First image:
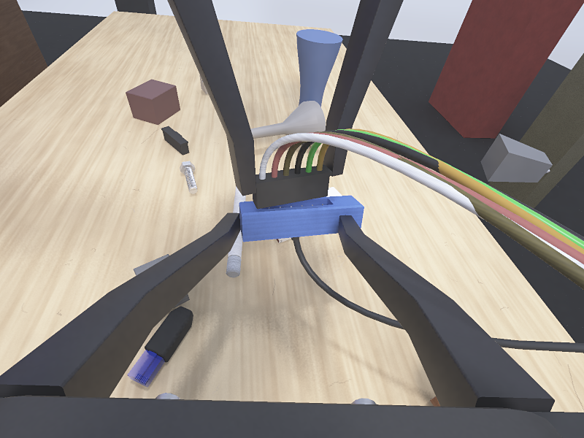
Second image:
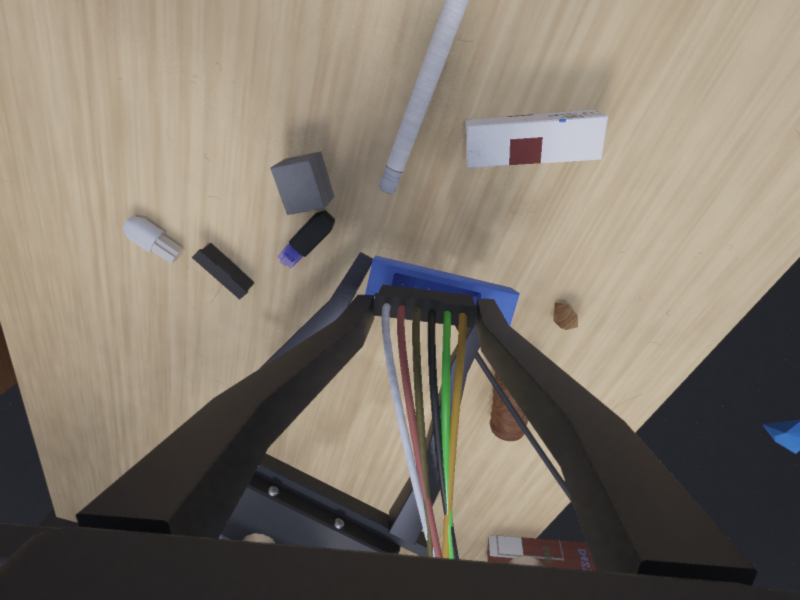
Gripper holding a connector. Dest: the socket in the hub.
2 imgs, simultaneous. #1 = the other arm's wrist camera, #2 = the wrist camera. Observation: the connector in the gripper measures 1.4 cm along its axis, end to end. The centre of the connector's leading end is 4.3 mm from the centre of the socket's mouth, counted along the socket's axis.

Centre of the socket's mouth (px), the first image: (296, 203)
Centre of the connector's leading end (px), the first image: (291, 198)
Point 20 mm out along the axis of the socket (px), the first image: (298, 167)
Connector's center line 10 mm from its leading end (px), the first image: (291, 181)
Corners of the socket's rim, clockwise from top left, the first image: (259, 202), (328, 198), (333, 204), (261, 209)
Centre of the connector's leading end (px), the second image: (425, 298)
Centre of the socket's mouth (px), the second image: (435, 292)
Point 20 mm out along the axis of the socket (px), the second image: (439, 302)
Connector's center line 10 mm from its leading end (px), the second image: (424, 307)
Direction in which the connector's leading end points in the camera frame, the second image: [0.09, -0.34, 0.94]
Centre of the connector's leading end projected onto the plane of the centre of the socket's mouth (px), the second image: (425, 296)
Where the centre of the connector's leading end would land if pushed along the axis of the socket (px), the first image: (290, 206)

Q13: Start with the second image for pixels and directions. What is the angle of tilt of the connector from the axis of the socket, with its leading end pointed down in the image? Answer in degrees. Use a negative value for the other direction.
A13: -8

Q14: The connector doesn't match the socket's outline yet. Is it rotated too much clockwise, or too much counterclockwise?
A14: It's rotated too much counterclockwise.

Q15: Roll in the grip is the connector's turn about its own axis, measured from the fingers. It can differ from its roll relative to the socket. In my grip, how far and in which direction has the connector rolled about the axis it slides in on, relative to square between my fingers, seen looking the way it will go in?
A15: 5° clockwise

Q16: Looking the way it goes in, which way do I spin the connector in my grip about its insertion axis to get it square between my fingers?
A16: Counterclockwise

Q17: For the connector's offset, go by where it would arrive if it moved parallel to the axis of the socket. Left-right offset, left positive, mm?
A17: 4.6 mm

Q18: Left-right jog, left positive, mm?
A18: -4.6 mm

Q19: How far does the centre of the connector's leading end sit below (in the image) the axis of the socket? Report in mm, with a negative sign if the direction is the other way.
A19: +2.0

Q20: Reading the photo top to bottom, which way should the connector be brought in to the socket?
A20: Toward the top

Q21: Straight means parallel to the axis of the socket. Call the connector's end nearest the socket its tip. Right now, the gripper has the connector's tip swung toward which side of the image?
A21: Right

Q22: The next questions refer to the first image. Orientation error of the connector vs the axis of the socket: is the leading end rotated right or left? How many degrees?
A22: 0 degrees
